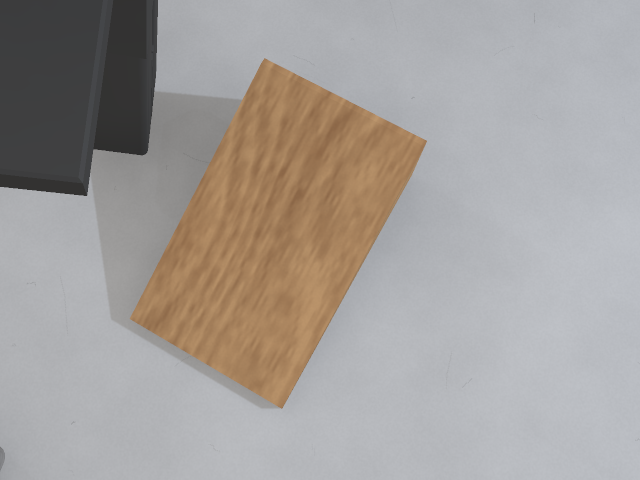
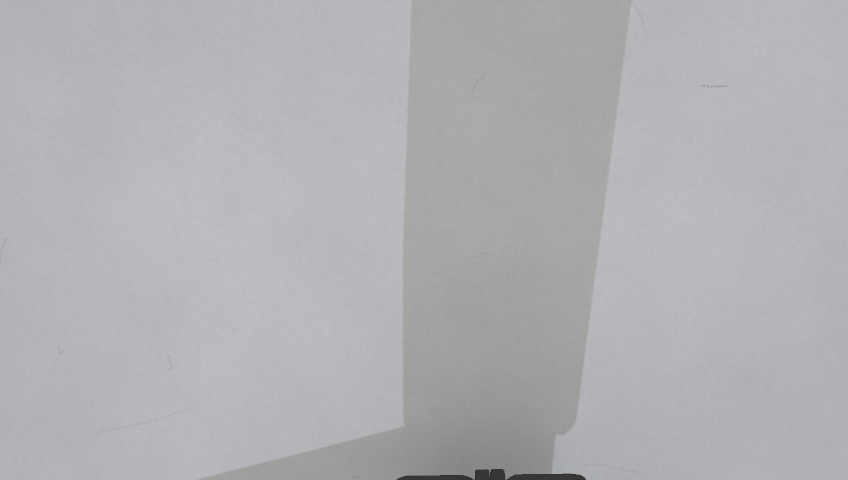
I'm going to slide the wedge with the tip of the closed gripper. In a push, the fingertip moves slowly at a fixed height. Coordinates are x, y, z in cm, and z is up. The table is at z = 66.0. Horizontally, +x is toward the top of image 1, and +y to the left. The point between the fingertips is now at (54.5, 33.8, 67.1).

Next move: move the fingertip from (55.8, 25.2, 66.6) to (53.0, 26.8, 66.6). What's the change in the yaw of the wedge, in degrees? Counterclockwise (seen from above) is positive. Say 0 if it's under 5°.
0
